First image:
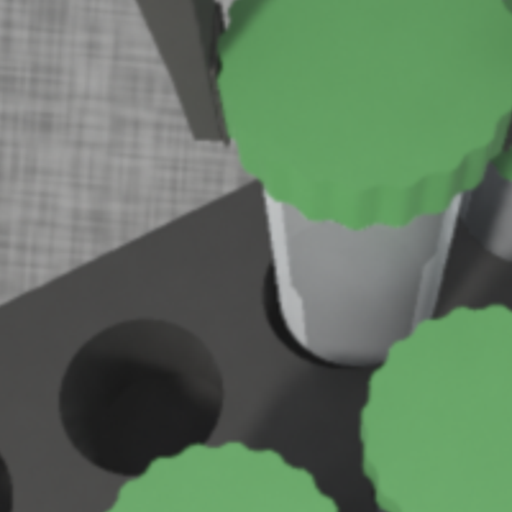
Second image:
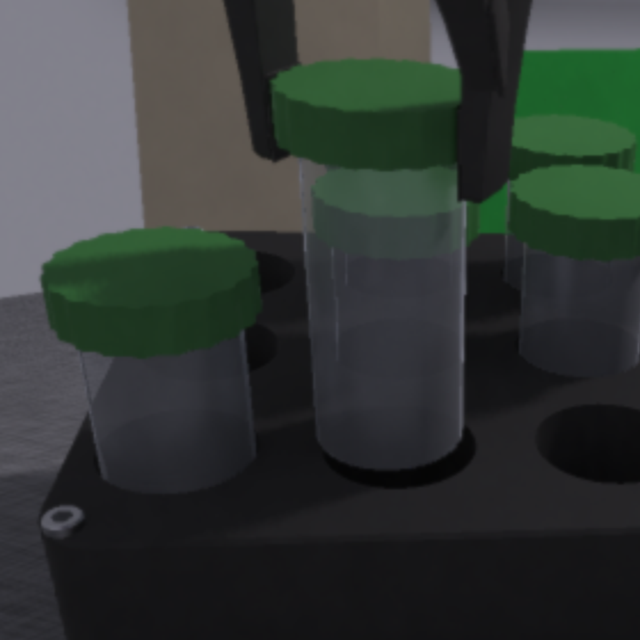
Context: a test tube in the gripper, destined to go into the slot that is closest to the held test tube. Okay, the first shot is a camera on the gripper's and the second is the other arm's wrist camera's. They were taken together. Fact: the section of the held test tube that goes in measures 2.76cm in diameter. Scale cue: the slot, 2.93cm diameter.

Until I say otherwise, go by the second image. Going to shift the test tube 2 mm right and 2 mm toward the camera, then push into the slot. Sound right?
Yes. It's already straight, so go ahead.
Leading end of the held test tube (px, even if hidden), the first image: (357, 295)
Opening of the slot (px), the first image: (343, 292)
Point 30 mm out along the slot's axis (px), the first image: (343, 210)
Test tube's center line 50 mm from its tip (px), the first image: (365, 135)
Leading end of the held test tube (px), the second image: (390, 434)
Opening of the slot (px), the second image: (399, 445)
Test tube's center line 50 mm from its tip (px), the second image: (384, 181)
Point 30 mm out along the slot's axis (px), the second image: (397, 301)
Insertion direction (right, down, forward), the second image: [-0.06, 0.86, 0.52]
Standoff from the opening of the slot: 1 mm
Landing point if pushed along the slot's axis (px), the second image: (390, 439)
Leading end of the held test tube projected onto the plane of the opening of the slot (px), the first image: (357, 297)
